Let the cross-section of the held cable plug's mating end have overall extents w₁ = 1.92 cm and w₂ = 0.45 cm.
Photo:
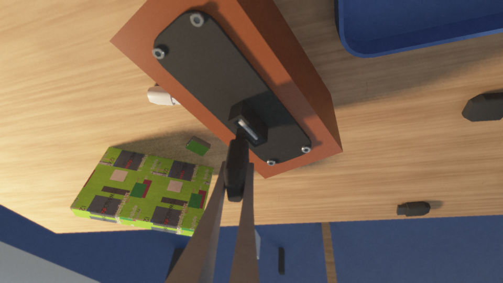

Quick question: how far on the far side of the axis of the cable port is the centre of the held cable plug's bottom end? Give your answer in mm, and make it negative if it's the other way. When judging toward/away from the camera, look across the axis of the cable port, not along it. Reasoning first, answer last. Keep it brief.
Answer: Tip at [242, 140], cable port at [248, 132]
Gap along the axis ≈ 0.1 mm
Pushed straight in, it lands at [242, 140]
Its miss has a component of 9.2 px away from the camera
Scale that way ≈ 1.28 px/mm
Offset = 9.2 / 1.28 = 7.2 mm
Answer: 7.2
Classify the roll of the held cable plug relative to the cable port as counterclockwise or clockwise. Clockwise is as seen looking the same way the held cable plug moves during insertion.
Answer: clockwise
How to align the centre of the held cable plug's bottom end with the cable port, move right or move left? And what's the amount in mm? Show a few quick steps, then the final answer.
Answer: Tip at [242, 140], cable port at [248, 132]
Gap along the axis ≈ 0.1 mm
Pushed straight in, it lands at [242, 140]
Its miss has a component of 4.8 px left
Scale that way ≈ 1.85 px/mm
Offset = 4.8 / 1.85 = 2.6 mm
Answer: 2.6 mm right
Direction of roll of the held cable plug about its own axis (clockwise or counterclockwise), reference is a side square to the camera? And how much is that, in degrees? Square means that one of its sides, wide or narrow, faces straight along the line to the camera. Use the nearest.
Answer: 9° counterclockwise
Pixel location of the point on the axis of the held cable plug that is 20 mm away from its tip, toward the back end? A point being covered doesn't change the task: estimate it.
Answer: [237, 169]
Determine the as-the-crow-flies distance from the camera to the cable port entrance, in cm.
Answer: 13.2 cm
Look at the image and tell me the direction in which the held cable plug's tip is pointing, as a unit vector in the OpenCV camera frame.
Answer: [0.09, -0.73, 0.68]
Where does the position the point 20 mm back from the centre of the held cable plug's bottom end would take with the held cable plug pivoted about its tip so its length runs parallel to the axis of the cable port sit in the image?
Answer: [237, 169]
